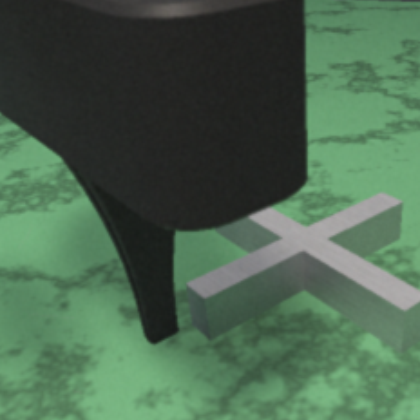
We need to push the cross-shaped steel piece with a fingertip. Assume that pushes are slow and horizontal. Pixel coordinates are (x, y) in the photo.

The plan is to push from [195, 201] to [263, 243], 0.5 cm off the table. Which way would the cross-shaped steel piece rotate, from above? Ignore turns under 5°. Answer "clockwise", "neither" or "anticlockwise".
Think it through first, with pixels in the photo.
In the photo, it goes mostly right.
The center of mass is at [305, 258]. Projected to the push's height, it's at [305, 270].
The push's line passes through the center of mass.
Pushing right, through the center of mass, slides it with almost no turn.
Answer: neither
